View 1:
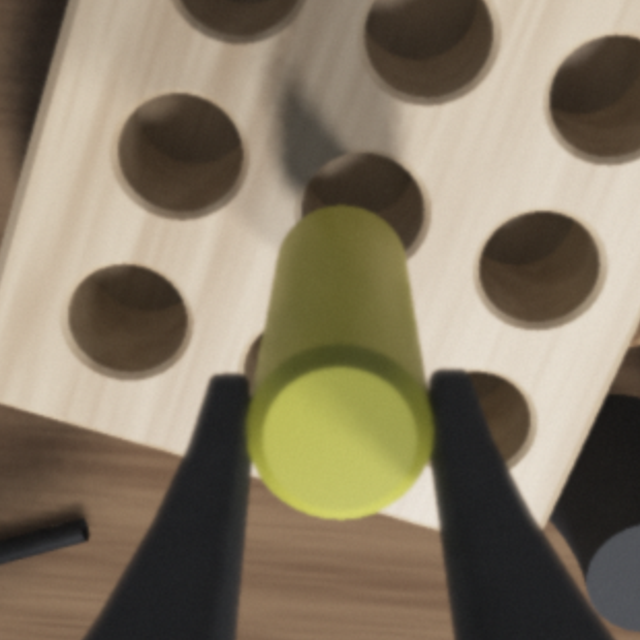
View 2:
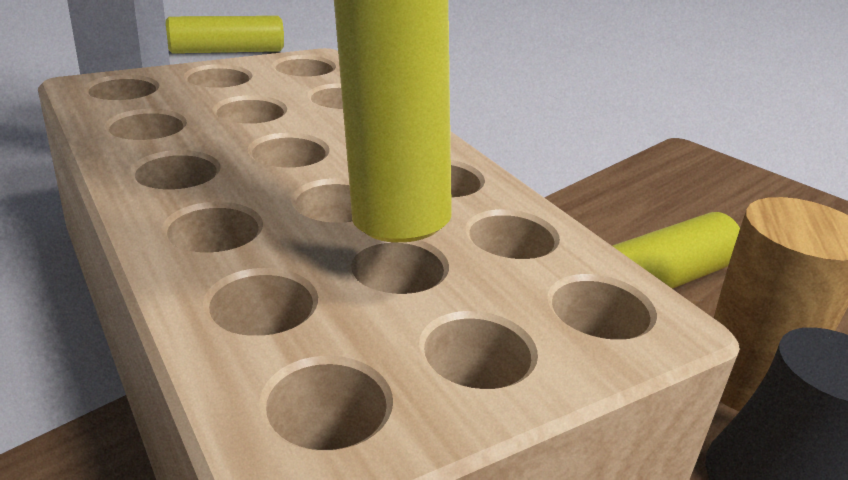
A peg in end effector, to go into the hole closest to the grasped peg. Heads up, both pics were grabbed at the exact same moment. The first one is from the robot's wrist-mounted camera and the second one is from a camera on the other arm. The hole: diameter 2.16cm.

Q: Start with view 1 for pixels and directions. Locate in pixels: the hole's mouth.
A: [363, 213]
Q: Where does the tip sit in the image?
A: [341, 265]
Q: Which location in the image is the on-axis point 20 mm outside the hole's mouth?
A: [366, 259]
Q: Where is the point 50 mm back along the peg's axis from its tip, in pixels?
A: [340, 380]
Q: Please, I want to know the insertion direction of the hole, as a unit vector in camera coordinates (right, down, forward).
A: [0.00, -0.33, 0.94]
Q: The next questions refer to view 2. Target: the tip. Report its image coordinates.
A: [402, 223]
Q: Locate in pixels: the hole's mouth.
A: [397, 263]
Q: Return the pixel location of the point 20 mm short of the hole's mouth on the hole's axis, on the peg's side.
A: [403, 187]
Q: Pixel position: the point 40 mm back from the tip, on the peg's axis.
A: [393, 36]
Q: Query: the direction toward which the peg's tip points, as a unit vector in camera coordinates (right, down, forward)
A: [0.03, 0.88, 0.47]
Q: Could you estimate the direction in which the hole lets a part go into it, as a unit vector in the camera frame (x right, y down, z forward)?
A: [-0.07, 0.85, 0.53]
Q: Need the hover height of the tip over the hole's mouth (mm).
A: 14 mm
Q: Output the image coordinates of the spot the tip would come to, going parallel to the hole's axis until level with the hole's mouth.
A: [398, 276]
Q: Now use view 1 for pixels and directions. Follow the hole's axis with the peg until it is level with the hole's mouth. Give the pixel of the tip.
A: [340, 233]
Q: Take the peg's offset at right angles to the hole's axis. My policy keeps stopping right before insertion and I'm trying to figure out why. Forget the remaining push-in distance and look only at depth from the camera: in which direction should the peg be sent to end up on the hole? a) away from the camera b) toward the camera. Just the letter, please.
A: b
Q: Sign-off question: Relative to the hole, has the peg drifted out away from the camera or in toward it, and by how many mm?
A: Out away from the camera, 3 mm
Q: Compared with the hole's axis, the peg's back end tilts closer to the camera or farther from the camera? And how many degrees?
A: Closer, 7°
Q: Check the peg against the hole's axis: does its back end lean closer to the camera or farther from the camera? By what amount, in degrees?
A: Closer, 7°
